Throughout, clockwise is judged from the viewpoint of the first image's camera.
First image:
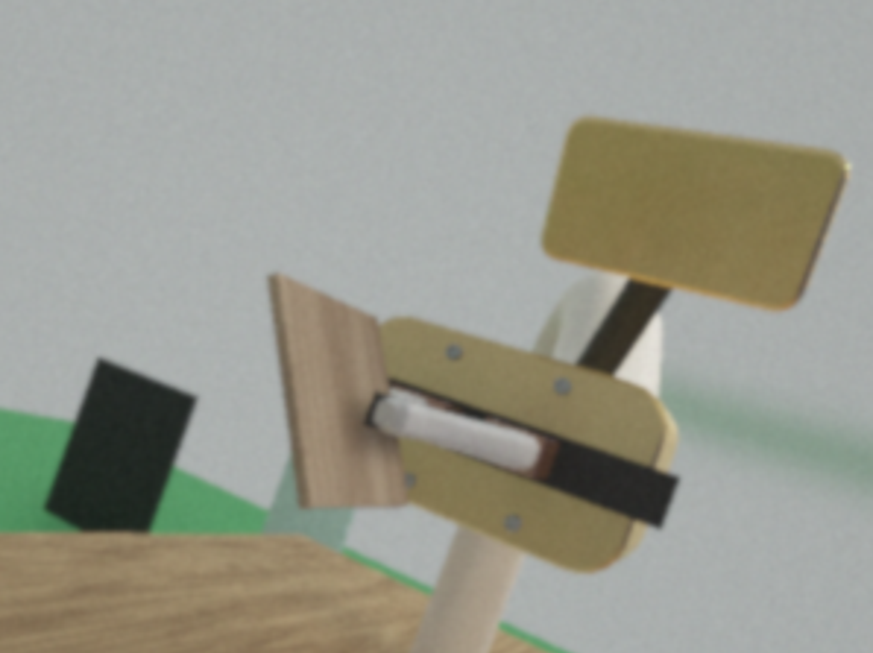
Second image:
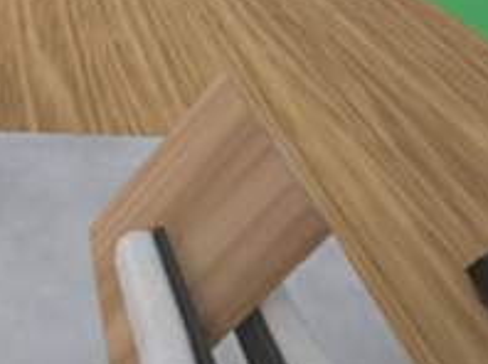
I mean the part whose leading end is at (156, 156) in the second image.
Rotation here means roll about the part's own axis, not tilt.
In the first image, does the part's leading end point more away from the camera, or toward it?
Toward

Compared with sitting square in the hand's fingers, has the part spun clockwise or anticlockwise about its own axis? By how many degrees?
Anticlockwise, 32°

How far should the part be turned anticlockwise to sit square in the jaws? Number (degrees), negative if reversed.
-32
